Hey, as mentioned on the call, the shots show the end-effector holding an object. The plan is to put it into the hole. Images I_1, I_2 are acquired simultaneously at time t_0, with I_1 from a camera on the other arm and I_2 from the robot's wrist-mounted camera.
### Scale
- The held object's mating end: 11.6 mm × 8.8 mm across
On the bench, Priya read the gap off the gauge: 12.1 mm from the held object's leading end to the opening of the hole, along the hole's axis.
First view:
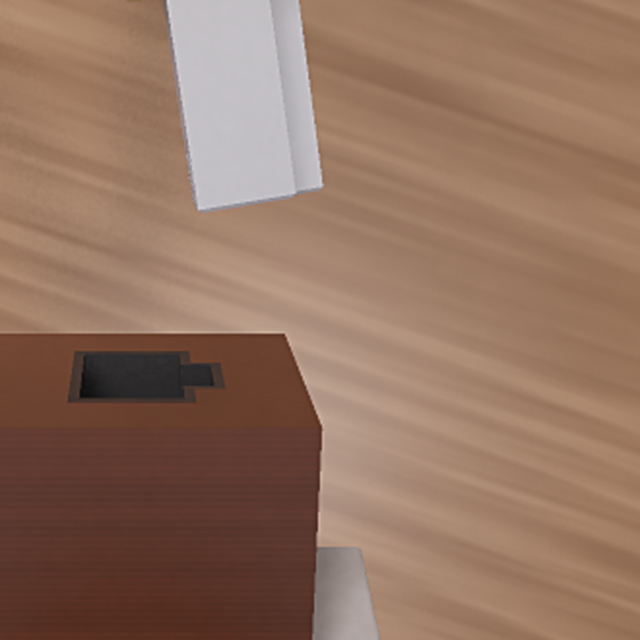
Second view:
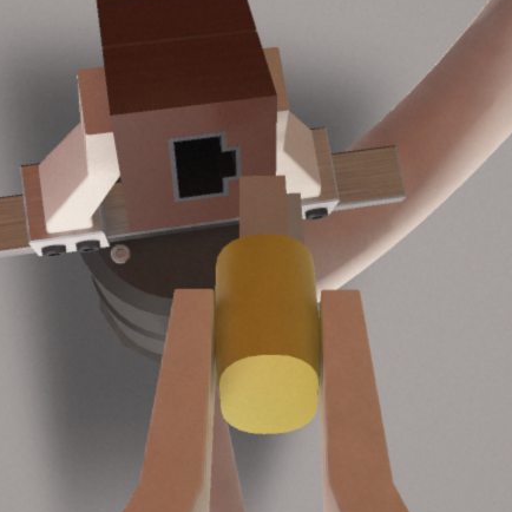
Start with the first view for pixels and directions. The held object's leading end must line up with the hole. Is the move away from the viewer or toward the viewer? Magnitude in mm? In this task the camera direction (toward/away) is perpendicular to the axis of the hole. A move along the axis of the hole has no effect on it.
Toward, 2.6 mm
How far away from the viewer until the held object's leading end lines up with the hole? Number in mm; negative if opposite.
-2.6
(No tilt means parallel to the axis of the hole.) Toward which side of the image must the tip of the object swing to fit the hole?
Left
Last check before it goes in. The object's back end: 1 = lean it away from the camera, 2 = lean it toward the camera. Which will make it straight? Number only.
2
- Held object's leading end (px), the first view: (242, 201)
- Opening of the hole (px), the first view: (131, 375)
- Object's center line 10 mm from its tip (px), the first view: (221, 56)
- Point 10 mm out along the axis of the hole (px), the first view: (131, 237)
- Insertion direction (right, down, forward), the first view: [0.00, 0.93, 0.36]
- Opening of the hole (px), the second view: (199, 167)
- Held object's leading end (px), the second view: (262, 205)
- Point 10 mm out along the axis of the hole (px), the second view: (208, 213)
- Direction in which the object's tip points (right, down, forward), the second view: [-0.03, -0.68, 0.73]
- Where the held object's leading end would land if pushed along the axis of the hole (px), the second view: (248, 150)
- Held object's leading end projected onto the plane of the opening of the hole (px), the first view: (237, 367)
